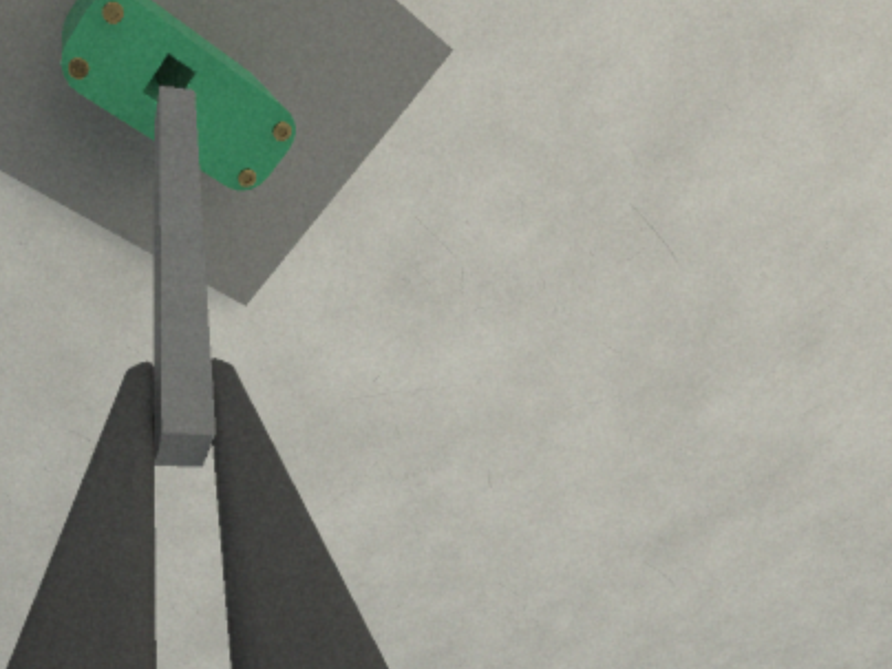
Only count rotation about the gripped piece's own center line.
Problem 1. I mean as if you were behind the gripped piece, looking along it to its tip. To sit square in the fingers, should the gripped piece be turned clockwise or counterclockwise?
Counterclockwise
